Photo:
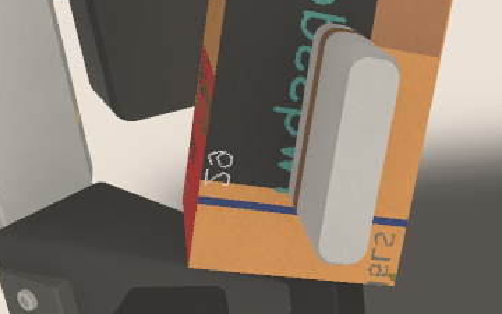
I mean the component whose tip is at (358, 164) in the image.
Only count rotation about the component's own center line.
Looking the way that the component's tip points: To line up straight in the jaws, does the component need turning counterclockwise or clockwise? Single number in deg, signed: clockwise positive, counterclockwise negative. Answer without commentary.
17
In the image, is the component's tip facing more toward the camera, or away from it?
Toward
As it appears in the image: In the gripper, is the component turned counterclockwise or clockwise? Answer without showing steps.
Clockwise
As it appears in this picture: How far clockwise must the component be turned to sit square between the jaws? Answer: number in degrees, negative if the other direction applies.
-17
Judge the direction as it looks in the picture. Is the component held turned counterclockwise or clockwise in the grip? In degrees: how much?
Clockwise, 17°
